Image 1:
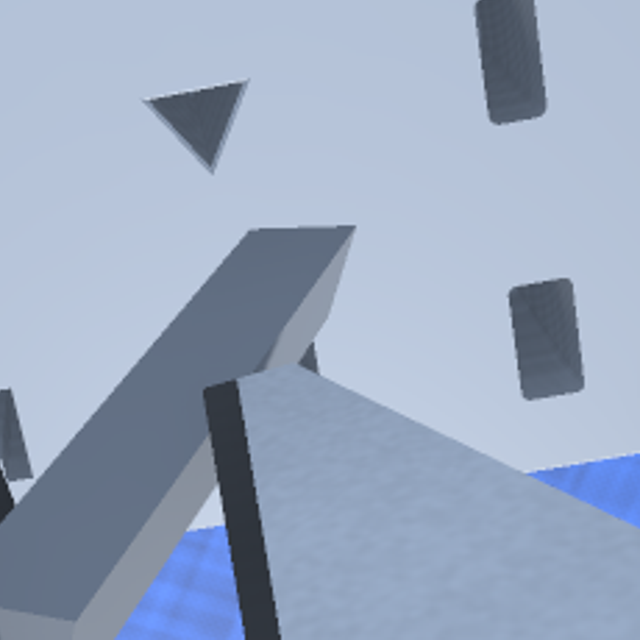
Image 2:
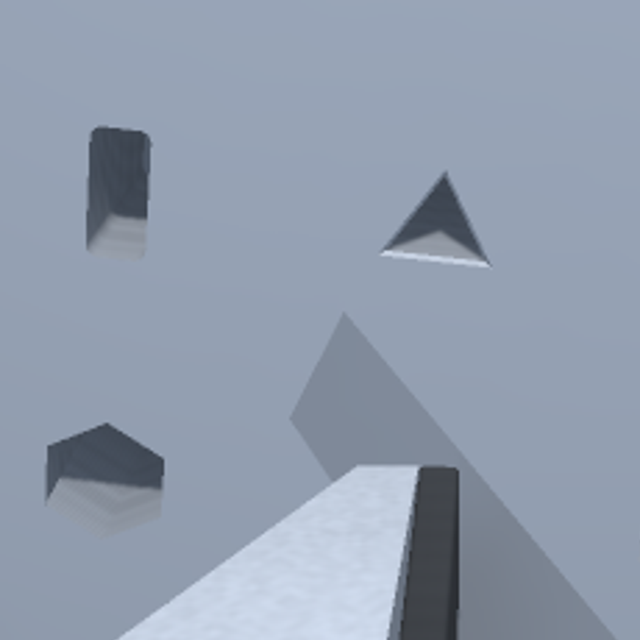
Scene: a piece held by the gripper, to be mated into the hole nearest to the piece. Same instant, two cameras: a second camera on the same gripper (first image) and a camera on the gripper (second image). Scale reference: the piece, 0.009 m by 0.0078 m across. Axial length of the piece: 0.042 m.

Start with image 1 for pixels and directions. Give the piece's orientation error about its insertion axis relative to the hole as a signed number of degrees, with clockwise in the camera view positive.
-6.5°
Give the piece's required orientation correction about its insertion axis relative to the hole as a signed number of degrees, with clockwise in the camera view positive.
6.5°
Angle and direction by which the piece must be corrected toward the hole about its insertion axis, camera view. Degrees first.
6.5° clockwise
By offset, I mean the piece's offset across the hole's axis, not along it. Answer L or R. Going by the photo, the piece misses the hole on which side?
R
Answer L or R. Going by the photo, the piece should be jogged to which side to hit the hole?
L
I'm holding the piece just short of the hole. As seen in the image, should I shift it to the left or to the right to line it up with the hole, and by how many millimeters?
To the left, 5.3 mm
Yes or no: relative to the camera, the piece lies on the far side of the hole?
Yes
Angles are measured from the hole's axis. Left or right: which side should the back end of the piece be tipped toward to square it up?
Right
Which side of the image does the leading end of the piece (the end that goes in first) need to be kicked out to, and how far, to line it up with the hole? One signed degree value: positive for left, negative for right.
30.7°
